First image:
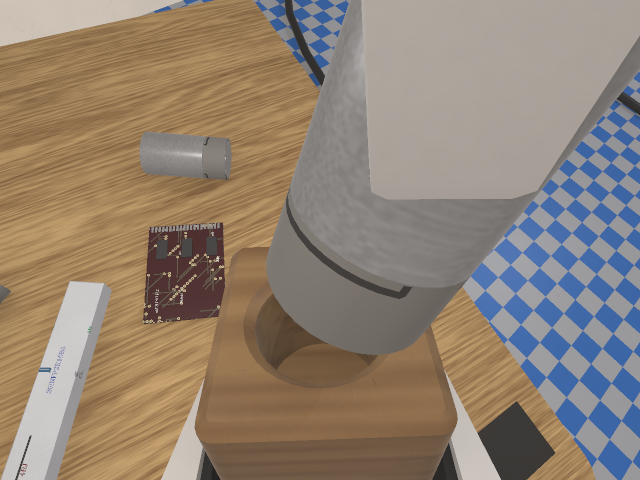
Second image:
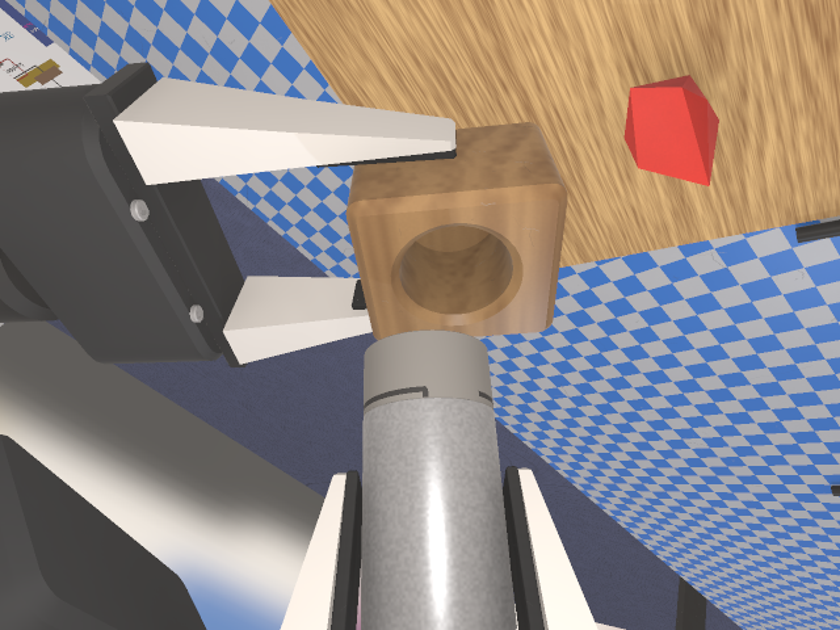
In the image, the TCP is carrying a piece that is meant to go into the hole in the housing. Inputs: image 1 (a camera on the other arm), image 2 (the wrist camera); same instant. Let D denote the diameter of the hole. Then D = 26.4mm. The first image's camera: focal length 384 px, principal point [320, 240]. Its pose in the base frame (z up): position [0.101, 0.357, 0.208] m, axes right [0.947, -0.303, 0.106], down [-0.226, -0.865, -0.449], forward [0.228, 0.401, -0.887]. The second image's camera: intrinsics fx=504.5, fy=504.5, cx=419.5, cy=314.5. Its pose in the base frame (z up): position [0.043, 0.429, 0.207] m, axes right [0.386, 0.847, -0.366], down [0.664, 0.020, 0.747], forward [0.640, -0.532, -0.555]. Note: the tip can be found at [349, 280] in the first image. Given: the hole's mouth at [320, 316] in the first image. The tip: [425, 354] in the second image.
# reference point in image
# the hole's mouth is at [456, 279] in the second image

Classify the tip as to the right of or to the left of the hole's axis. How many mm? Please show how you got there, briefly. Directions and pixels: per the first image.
Tip at [349, 280], hole at [320, 316]
Gap along the axis ≈ 18.3 mm
Pushed straight in, it lands at [347, 349]
Its miss has a component of 26.5 px to the right
Scale that way ≈ 5.25 px/mm
Offset = 26.5 / 5.25 = 5.0 mm
So: Right, 5.0 mm
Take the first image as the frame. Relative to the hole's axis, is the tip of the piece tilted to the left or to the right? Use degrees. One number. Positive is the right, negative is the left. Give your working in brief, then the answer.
Tip at [349, 280]
10 mm back along its center line: [375, 231]
If it were straight, that would be at [351, 228]
The difference has a component of 24.9 px to the right
At about 7.39 px/mm, that's 24.9 / 7.39 = 3.4 mm
Its tail end leans asin(3.4 / 10) = 20° that way, so its tip points to the left
So: -20
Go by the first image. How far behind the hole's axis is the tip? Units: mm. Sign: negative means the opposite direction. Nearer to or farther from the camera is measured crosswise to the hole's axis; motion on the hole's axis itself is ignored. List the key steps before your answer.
The first image: tip at [349, 280], hole at [320, 316]
The second image: tip at [425, 354], hole at [456, 279]
Let g be the gap along the axis, d the offset away from the first image's camera, and s the offset to the right in the first image
s ≈ 5.1 mm
In the first image it looks 5.2 mm out along the axis: 0.62 g + 0.78 d - 0.04 s = 5.2
In the second image it looks -8.1 mm across the axis (right is positive): 1.0 d - 0.08 s = -8.1
Solving: g = 18.4 mm, d = -7.7 mm
So: -7.7
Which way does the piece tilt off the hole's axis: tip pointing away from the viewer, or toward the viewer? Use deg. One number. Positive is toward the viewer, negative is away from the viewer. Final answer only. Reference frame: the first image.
1
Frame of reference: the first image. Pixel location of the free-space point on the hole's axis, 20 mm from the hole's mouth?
[317, 239]
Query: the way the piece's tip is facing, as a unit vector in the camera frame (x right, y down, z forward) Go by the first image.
[-0.31, 0.73, 0.61]
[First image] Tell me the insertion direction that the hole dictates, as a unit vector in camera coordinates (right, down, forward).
[0.03, 0.76, 0.65]
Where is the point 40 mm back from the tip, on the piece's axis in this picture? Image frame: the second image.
[435, 565]
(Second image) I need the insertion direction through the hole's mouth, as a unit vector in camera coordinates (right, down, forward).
[-0.01, -0.69, 0.72]
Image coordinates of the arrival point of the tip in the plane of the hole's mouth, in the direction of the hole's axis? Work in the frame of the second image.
[424, 297]
